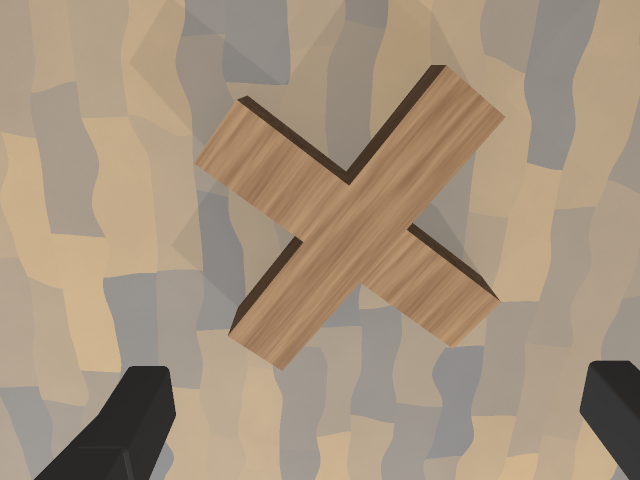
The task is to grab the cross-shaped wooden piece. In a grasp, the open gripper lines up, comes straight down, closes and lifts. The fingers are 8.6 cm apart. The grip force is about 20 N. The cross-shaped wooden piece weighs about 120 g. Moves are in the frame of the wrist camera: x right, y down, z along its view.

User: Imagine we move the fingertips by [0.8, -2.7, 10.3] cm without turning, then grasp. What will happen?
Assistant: It's held firmly, and lifts cleanly.

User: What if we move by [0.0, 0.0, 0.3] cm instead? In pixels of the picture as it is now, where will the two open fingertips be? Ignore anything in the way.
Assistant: [177, 387] and [576, 383]

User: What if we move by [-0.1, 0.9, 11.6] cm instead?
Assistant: [249, 331] and [439, 328]

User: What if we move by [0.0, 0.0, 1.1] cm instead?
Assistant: [187, 377] and [557, 373]

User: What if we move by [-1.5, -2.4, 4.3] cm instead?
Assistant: [166, 268] and [452, 263]

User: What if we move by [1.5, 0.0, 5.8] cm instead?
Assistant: [273, 336] and [532, 333]
